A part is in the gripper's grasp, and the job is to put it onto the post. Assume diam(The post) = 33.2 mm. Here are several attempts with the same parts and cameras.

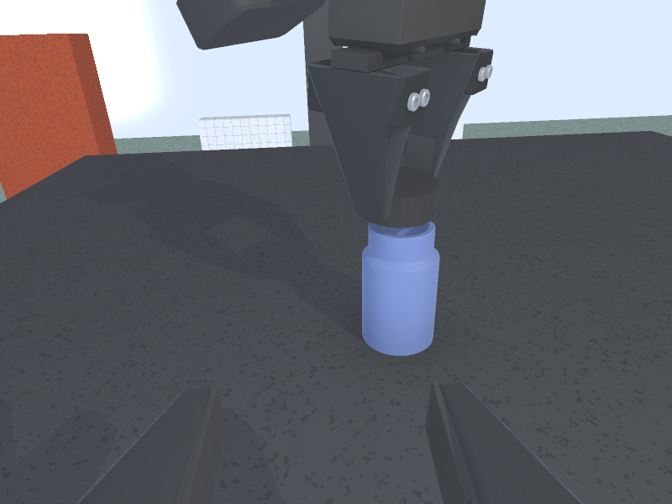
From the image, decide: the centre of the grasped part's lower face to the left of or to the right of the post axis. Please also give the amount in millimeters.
left, 3.5 mm
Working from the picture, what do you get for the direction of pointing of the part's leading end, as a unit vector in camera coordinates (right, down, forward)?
[-0.02, 0.85, 0.52]

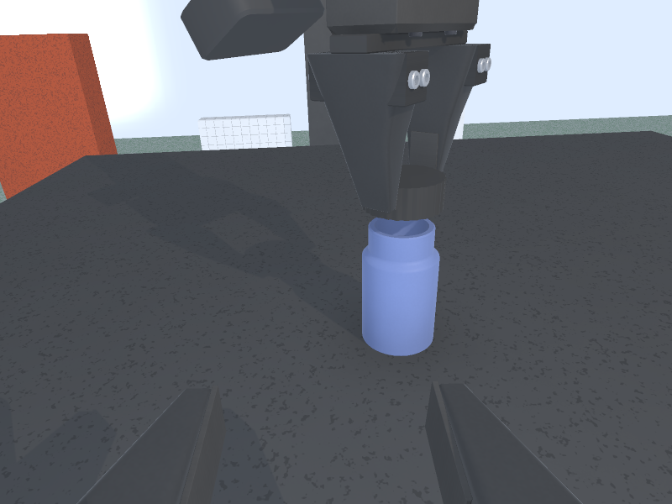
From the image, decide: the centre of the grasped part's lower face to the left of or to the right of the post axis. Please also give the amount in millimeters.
0.0 mm
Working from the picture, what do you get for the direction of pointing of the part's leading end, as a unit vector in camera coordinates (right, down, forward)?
[0.03, 0.90, 0.44]

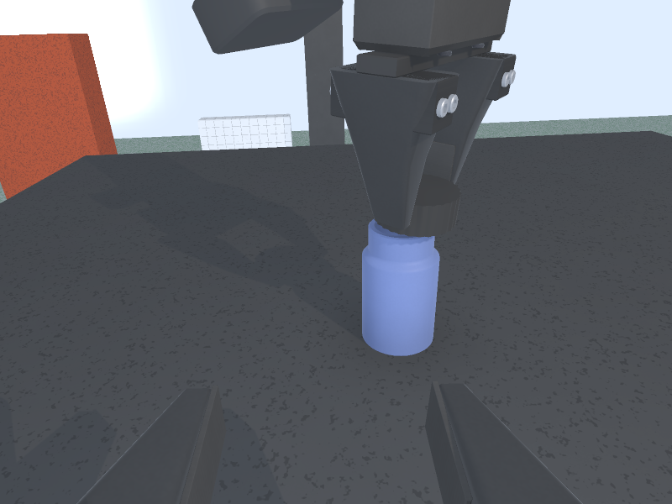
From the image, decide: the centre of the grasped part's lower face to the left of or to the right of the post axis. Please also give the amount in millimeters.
right, 5.9 mm
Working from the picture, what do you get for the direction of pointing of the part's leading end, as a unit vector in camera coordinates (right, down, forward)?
[-0.02, 0.86, 0.51]

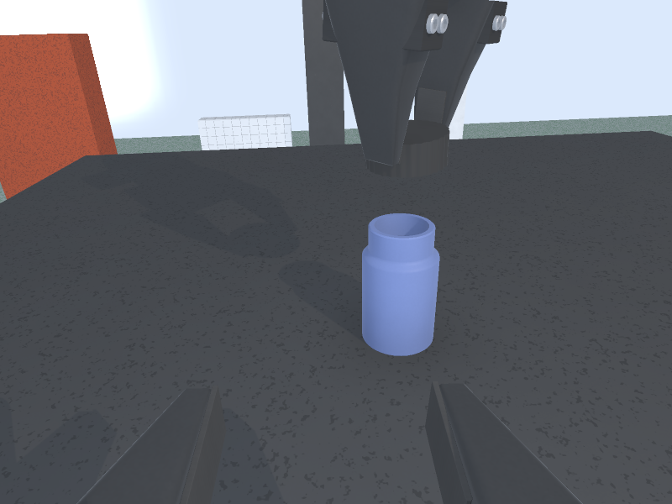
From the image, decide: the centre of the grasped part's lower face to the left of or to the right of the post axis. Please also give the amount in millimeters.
right, 1.1 mm
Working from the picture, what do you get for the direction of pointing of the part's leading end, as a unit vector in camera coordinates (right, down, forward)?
[0.09, 0.85, 0.51]

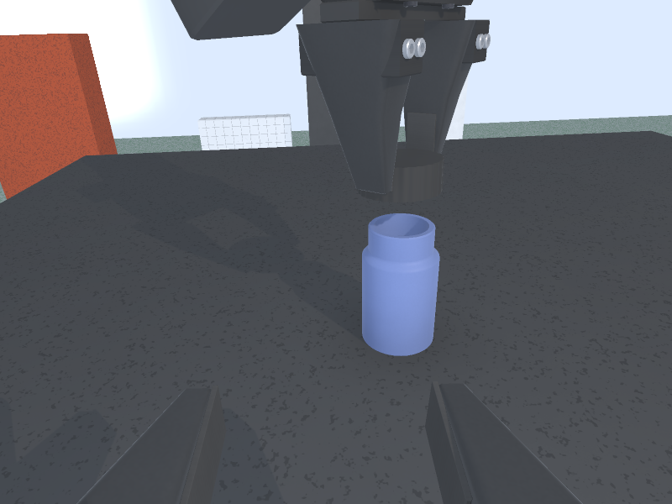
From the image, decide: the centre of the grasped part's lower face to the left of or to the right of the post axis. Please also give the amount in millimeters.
left, 1.8 mm
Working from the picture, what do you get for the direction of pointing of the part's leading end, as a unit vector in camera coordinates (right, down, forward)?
[0.04, 0.91, 0.41]

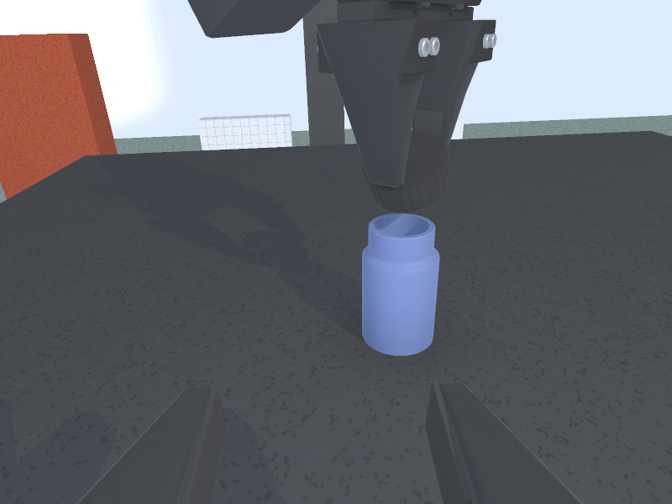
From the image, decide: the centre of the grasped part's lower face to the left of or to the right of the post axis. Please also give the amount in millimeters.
right, 3.4 mm
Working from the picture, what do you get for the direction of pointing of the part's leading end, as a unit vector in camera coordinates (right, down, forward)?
[0.32, 0.57, 0.76]

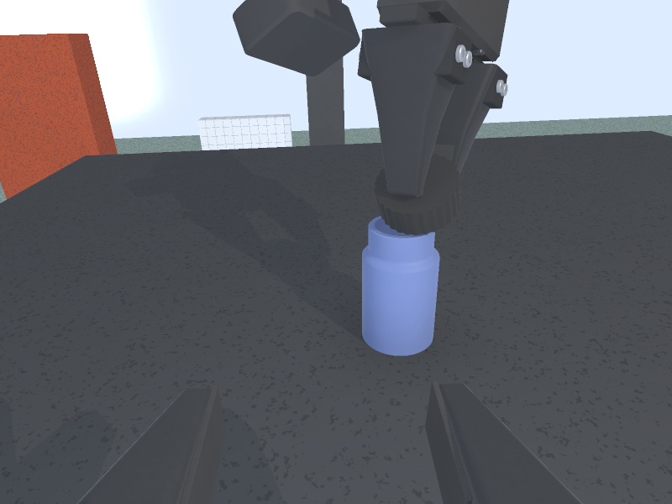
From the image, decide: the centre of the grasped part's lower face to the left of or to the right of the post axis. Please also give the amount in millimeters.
right, 8.3 mm
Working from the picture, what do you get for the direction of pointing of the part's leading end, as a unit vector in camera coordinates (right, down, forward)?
[0.26, 0.59, 0.76]
